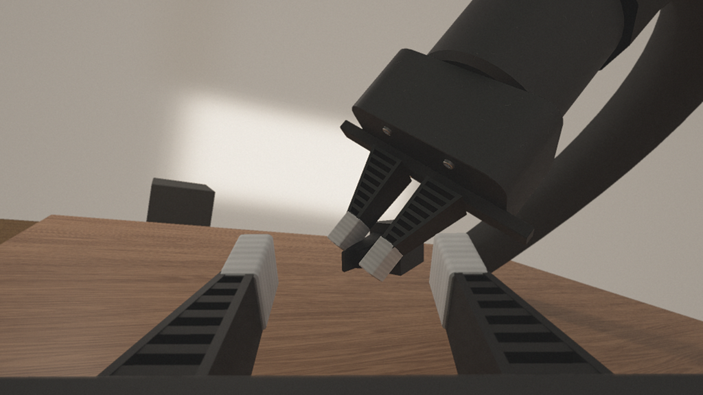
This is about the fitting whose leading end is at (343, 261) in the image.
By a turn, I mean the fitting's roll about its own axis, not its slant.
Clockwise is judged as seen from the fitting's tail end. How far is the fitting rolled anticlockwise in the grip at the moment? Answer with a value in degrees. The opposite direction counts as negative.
-29
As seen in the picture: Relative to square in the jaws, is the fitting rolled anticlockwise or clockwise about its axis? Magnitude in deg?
Anticlockwise, 29°
